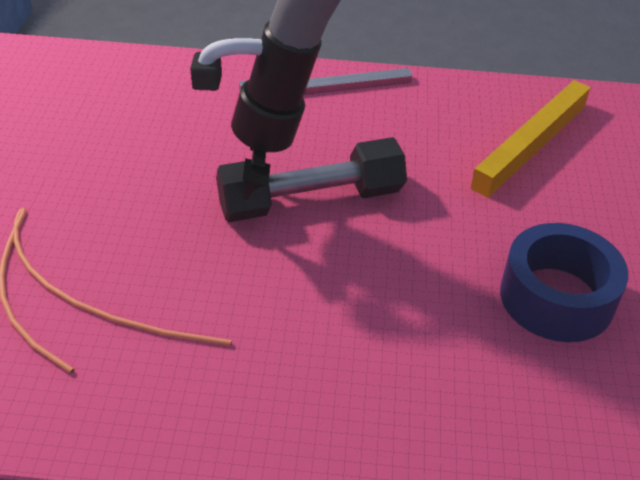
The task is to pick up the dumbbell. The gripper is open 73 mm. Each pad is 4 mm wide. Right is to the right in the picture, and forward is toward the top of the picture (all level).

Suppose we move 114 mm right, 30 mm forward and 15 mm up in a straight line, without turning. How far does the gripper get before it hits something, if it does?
All the way
